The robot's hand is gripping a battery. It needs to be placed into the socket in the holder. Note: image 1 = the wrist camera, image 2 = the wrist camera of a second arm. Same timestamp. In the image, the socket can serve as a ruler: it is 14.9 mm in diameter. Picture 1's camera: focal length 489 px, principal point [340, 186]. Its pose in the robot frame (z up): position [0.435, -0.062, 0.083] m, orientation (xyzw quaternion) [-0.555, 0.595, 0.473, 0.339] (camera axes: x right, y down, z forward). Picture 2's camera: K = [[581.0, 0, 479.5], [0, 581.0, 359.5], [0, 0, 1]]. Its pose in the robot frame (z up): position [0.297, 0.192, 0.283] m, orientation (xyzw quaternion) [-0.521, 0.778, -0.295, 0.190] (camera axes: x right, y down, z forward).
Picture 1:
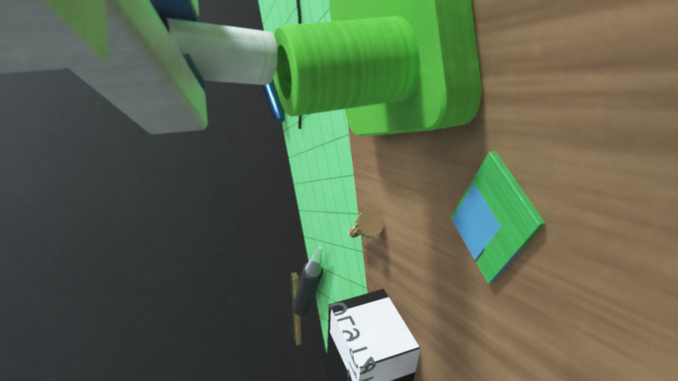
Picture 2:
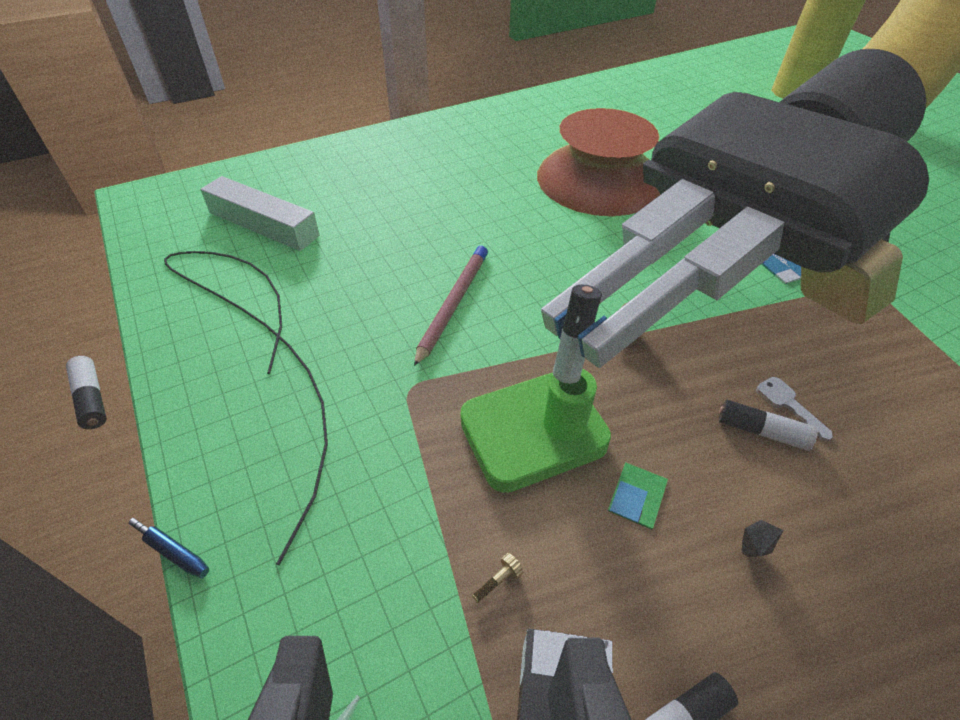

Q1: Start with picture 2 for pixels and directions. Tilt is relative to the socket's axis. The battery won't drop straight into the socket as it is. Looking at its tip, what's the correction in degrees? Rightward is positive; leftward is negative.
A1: +2°
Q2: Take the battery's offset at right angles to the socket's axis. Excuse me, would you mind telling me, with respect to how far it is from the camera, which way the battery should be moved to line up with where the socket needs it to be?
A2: Nearer the camera
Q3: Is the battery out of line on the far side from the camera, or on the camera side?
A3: On the far side from the camera, 2 mm.
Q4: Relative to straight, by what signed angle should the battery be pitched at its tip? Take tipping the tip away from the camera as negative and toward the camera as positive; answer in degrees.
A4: -14°
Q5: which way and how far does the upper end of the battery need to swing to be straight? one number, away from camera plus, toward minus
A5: -14°
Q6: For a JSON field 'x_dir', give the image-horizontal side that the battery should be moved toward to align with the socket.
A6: right
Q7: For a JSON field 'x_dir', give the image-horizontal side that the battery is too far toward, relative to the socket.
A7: left
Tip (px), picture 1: [268, 58]
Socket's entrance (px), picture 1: [283, 72]
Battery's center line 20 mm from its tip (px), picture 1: [195, 51]
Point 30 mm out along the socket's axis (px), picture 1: [170, 85]
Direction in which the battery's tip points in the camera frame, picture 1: [0.87, -0.03, 0.50]
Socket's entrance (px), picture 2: [573, 383]
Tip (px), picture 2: [566, 375]
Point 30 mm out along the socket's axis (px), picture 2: [581, 344]
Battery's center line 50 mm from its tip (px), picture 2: [587, 291]
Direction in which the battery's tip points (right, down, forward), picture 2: [-0.11, 0.80, 0.59]
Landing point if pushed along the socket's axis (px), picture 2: [565, 378]
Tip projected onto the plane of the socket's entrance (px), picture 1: [279, 57]
